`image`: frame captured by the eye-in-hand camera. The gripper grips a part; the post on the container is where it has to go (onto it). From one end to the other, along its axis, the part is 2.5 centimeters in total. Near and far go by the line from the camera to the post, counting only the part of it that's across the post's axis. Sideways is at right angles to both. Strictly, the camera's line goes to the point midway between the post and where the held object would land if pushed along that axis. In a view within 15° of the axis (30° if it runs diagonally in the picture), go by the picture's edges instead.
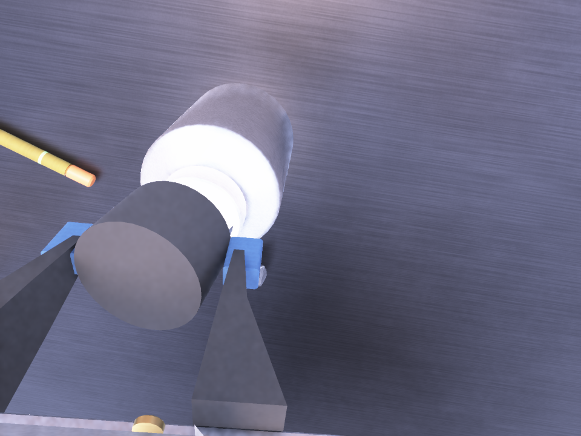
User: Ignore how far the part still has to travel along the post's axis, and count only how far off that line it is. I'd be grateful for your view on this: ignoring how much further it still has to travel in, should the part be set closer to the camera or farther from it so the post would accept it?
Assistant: farther
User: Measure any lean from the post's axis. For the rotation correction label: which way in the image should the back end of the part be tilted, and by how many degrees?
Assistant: Right, 6.3°
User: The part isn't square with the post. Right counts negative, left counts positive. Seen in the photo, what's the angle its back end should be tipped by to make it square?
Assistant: -6.3°
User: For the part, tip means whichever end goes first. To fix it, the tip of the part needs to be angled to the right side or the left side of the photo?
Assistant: It needs to be angled to the left side.
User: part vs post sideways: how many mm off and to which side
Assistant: 3.6 mm, left
